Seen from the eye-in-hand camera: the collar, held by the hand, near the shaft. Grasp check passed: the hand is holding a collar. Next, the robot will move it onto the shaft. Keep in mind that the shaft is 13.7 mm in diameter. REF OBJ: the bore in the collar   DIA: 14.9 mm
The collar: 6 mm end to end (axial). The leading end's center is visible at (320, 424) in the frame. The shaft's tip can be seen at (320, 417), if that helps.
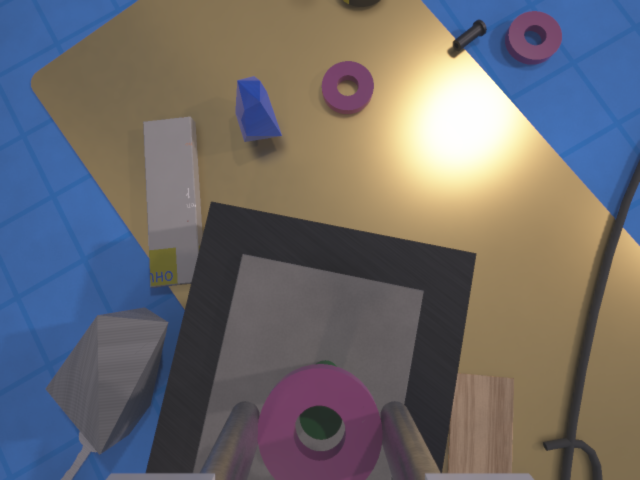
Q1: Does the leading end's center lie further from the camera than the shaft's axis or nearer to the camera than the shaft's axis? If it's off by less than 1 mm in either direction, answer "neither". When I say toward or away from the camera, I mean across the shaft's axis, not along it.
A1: neither
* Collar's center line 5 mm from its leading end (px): (319, 431)
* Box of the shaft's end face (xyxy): [299, 394, 342, 439]
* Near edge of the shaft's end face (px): (323, 394)
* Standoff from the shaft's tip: 7 mm
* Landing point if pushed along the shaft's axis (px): (321, 417)
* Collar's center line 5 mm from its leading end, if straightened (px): (319, 431)
